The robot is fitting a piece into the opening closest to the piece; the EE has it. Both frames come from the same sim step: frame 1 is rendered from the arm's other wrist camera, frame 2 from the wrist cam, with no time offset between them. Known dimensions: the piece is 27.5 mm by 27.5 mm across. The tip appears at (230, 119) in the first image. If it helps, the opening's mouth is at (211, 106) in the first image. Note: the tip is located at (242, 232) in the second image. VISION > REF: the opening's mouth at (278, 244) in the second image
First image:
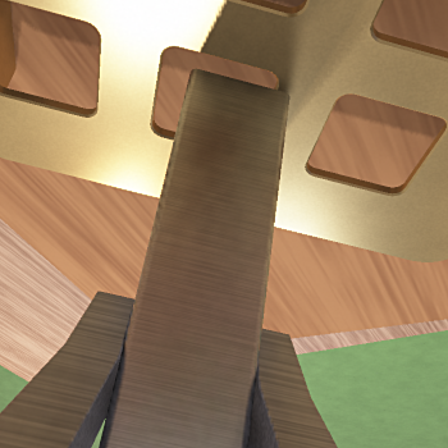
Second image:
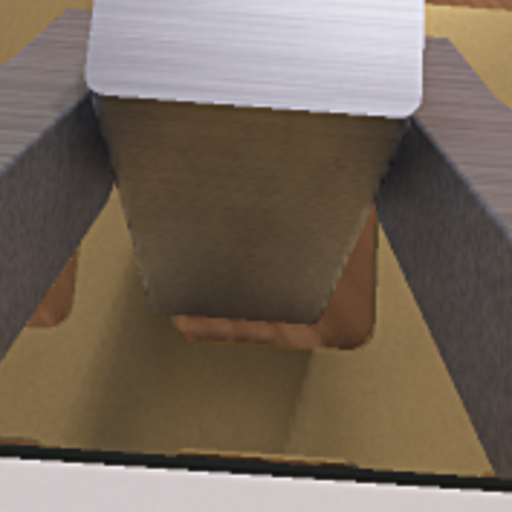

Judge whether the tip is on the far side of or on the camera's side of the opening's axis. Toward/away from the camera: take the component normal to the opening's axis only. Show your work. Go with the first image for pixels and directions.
Tip at (230, 119), opening at (211, 106)
Gap along the axis ≈ 1.8 mm
Pushed straight in, it lands at (231, 115)
Its miss has a component of 4.2 px away from the camera
Scale that way ≈ 2.8 px/mm
Offset = 4.2 / 2.8 = 1.5 mm
So: far side

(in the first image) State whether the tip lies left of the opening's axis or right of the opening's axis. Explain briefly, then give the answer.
Tip at (230, 119), opening at (211, 106)
Gap along the axis ≈ 1.8 mm
Pushed straight in, it lands at (231, 115)
Its miss has a component of 21.4 px right
Scale that way ≈ 3.53 px/mm
Offset = 21.4 / 3.53 = 6.1 mm
So: right

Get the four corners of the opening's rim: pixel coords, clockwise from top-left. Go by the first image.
(164, 44), (280, 75), (250, 158), (150, 133)

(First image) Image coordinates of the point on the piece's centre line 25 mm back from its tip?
(218, 185)

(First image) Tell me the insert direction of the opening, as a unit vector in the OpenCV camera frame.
[0.15, -0.85, 0.51]

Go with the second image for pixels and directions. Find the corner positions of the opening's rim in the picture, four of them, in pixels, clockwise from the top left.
(191, 143), (378, 157), (370, 351), (173, 337)

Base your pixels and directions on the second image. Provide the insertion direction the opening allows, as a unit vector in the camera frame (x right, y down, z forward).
[-0.06, 0.40, 0.92]

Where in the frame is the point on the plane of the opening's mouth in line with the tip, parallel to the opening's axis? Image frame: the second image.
(241, 234)

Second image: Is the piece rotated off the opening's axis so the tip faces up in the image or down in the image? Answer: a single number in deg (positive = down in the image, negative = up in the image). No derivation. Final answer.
0

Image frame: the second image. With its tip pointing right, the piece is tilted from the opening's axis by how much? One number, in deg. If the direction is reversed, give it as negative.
0

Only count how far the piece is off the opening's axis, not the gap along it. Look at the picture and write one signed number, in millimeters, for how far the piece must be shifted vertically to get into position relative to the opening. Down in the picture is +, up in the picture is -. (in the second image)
+1.6 mm

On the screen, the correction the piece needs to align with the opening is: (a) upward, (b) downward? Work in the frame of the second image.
(b) downward
